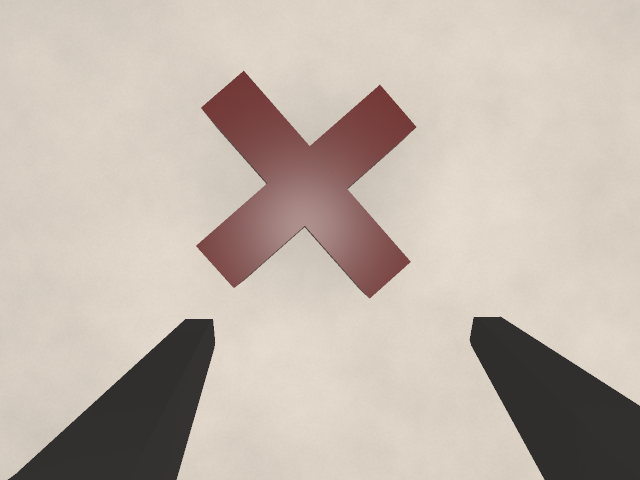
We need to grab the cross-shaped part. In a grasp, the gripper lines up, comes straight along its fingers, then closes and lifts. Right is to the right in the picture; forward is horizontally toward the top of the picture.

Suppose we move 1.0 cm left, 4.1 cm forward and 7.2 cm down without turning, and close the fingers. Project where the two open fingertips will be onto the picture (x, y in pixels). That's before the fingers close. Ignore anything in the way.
(228, 191) and (375, 192)

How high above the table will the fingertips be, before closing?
2.1 cm

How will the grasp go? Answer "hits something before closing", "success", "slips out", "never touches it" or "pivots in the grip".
success
